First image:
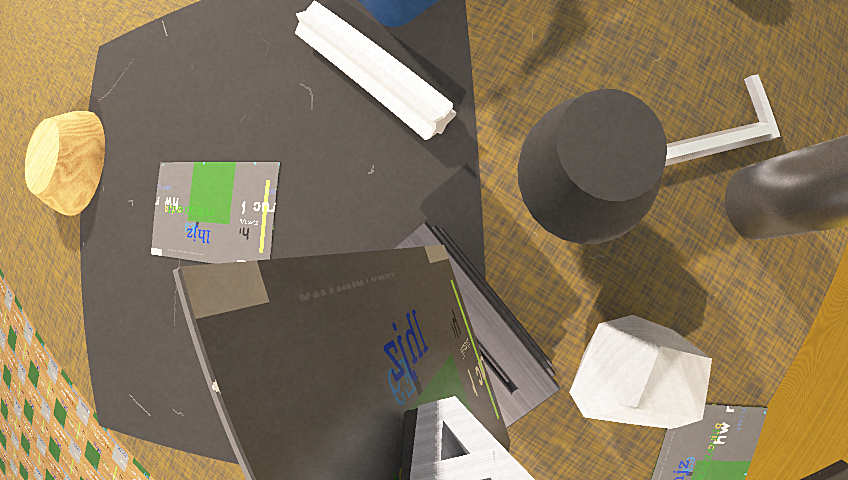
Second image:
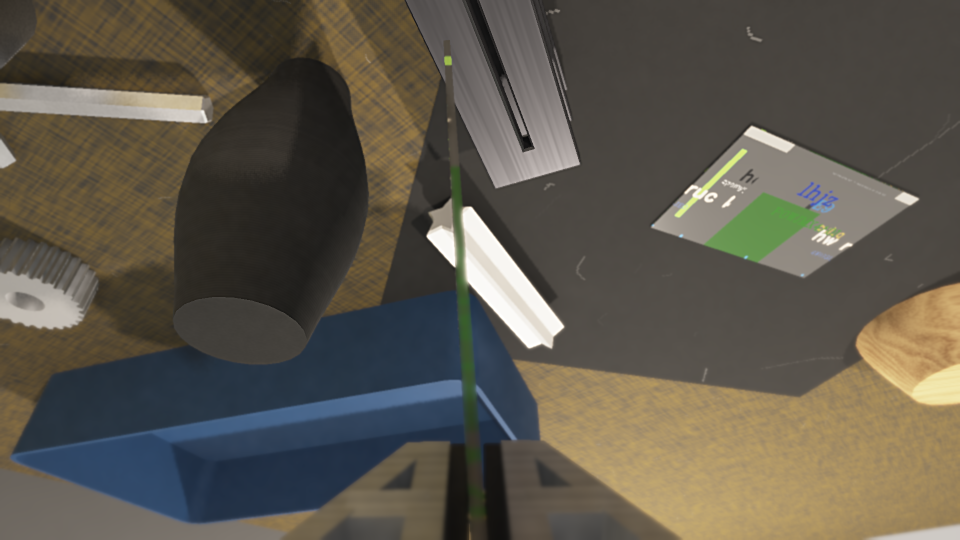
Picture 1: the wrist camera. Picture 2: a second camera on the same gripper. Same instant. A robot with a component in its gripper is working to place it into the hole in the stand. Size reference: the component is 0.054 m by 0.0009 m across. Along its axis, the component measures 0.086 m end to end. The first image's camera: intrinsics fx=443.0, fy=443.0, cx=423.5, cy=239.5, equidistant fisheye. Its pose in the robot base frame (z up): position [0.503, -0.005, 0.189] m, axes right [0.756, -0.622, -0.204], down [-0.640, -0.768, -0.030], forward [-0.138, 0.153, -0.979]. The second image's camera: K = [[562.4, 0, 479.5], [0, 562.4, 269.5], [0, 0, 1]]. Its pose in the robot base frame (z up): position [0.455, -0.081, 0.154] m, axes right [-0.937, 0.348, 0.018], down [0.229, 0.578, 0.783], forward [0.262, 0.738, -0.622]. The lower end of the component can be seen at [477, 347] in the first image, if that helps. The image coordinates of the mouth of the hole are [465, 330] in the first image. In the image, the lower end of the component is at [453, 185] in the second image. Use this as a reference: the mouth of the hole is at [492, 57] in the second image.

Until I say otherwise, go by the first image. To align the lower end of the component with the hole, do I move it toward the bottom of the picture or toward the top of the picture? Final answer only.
Down

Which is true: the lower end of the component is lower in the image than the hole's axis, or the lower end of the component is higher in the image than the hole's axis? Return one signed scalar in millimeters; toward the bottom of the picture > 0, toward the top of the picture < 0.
-2.9

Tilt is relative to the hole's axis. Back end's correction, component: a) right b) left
a

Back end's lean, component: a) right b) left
b

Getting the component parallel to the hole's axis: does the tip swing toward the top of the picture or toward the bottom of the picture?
Down

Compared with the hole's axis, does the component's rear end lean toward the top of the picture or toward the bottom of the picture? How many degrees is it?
2.1° down

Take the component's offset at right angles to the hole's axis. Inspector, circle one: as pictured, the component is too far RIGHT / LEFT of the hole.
Right

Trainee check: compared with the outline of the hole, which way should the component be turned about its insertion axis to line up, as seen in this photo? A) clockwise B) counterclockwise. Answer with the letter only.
B

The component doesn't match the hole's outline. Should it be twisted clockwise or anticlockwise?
anticlockwise
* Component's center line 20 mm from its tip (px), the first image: [464, 370]
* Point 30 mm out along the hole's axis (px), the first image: [453, 349]
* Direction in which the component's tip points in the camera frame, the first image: [0.25, -0.01, 0.97]
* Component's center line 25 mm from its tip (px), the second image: [460, 298]
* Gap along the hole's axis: 40.7 mm
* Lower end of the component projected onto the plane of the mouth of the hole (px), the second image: [455, 58]
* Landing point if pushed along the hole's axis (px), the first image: [487, 322]

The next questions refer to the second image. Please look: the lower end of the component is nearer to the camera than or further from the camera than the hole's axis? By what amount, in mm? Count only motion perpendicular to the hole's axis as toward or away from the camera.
0.2 mm further

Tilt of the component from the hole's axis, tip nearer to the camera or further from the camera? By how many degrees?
1.1° further
